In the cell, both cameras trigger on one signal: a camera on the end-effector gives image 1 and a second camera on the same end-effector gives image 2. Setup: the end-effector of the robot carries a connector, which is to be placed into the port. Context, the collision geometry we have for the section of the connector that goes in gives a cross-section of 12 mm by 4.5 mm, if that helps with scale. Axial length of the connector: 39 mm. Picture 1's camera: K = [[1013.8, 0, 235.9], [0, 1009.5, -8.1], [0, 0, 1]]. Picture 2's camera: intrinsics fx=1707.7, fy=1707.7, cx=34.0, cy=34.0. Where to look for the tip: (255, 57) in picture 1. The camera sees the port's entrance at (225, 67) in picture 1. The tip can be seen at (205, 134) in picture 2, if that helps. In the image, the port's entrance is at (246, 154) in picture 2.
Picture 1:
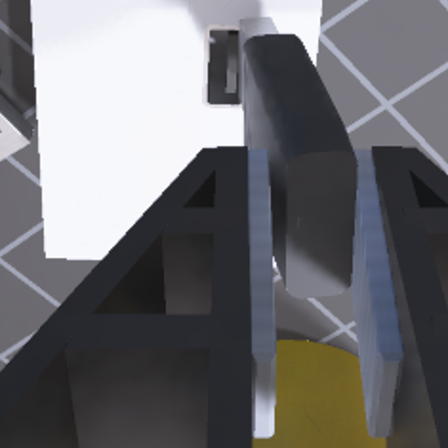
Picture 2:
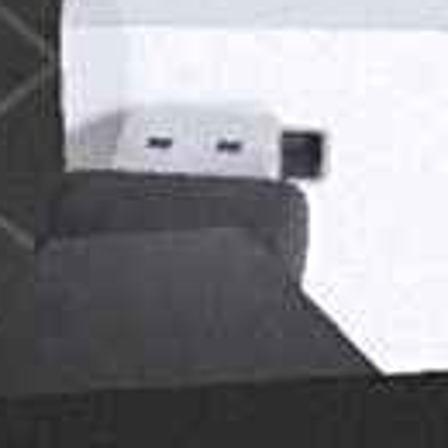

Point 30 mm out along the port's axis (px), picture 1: (223, 215)
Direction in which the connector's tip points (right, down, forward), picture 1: [-0.15, -0.37, 0.92]
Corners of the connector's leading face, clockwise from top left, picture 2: (129, 106), (281, 112), (281, 163), (131, 155)
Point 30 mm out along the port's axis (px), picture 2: (255, 432)
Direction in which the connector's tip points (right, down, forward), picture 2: [0.22, -0.43, 0.87]
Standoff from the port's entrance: 2 mm
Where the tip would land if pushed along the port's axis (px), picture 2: (205, 115)
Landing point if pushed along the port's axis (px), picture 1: (255, 48)

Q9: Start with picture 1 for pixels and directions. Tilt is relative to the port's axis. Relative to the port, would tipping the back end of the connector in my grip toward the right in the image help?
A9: No

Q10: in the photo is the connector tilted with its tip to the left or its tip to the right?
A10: left

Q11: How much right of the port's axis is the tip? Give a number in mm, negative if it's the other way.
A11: 4

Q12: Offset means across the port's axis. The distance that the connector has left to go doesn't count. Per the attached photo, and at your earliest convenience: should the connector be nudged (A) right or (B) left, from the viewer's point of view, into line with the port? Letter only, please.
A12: B

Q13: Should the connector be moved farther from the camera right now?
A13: Yes

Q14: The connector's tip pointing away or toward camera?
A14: away

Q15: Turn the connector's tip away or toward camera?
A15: toward

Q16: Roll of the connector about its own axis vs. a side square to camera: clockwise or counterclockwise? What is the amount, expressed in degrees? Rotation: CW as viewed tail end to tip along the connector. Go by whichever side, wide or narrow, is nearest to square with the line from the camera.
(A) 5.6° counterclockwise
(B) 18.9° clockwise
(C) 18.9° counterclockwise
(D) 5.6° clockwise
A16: B
